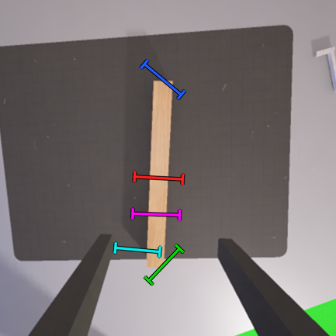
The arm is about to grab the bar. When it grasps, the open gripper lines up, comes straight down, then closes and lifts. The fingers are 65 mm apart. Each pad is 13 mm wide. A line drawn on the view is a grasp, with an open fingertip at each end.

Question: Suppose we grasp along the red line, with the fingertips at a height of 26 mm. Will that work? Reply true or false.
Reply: true
